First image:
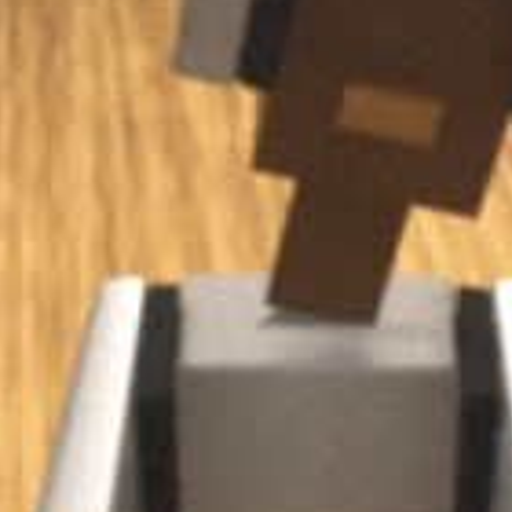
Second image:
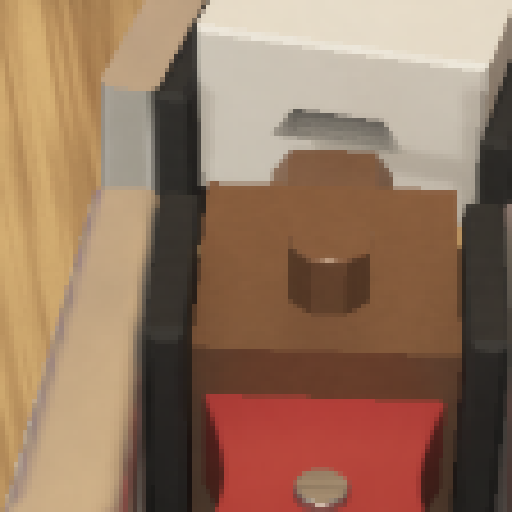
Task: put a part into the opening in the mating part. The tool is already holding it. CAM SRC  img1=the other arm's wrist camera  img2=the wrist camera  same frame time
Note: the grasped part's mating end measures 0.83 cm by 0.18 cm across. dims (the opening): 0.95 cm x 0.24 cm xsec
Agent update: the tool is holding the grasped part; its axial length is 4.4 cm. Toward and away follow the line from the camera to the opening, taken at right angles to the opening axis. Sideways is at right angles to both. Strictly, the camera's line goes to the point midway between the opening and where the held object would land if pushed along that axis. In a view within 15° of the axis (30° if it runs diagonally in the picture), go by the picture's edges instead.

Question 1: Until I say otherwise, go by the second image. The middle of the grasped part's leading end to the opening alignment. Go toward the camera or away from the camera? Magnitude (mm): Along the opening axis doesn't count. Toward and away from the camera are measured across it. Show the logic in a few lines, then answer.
The second image: tip at (333, 160), opening at (338, 130)
The first image: tip at (319, 311), opening at (318, 318)
Let g be the gap along the axis, d the offset away from the second image's camera, and s the offset to the right in the second image
s ≈ 0.6 mm
In the second image it looks 2.0 mm out along the axis: 0.56 g + 0.83 d = 2.0
In the first image it looks 0.5 mm out along the axis: 0.85 g - 0.5 d - 0.18 s = 0.5
Solving: g = 1.5 mm, d = 1.4 mm
=> Toward, 1.4 mm
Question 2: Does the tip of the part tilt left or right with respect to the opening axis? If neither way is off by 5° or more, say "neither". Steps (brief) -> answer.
Tip at (333, 160)
30 mm back along its center line: (323, 437)
If it were straight, that would be at (210, 423)
The difference has a component of 107.7 px right
At about 16.93 px/mm, that's 107.7 / 16.93 = 6.4 mm
Its tail end leans asin(6.4 / 30) = 12° that way, so its tip points left
=> Left
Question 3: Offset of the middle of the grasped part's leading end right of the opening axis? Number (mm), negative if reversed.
0.6
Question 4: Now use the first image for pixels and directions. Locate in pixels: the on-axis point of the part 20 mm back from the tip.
(388, 61)
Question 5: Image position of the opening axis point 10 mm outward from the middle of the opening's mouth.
(319, 196)
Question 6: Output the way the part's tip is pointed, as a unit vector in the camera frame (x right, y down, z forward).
[-0.24, 0.77, 0.59]
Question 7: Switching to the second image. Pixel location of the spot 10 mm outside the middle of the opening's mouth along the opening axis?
(301, 208)
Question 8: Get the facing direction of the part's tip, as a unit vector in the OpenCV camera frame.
[0.03, -0.63, 0.78]
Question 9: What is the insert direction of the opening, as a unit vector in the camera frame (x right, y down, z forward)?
[0.25, -0.60, 0.76]
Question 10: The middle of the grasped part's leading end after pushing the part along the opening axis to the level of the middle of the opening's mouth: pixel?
(338, 149)
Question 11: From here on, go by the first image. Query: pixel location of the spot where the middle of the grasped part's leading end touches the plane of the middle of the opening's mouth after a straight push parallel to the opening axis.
(319, 329)
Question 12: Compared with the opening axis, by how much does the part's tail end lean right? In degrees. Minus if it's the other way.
13
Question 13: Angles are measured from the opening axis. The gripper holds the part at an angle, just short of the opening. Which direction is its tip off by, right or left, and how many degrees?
Left, 13 degrees
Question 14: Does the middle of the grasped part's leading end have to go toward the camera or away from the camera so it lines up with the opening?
Away
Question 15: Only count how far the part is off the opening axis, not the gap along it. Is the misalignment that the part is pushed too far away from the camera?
No
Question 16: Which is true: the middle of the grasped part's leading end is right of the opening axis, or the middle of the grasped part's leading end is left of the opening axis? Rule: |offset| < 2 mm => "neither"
neither
